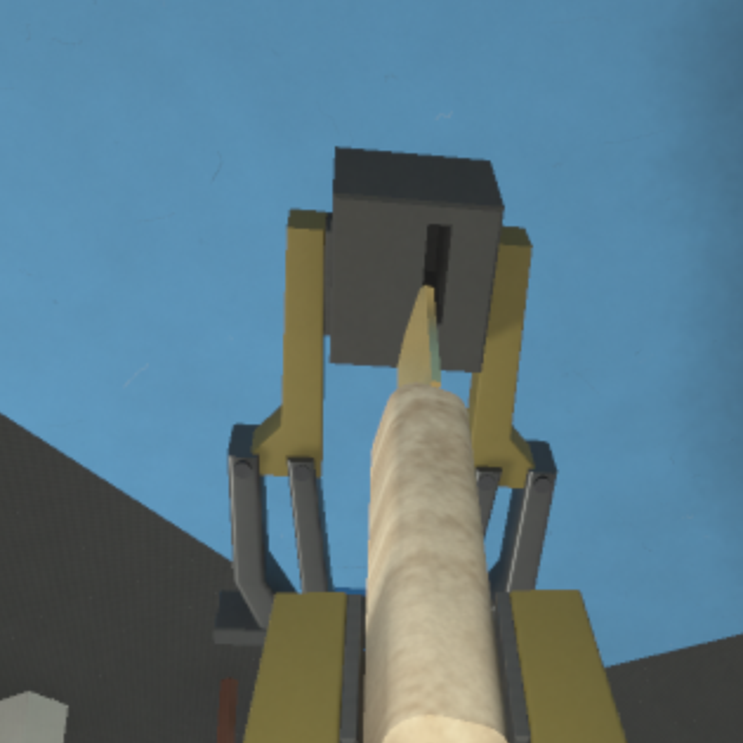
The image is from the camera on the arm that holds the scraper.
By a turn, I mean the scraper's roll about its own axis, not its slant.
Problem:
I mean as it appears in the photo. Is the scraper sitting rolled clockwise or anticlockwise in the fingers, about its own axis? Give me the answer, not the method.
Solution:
Clockwise
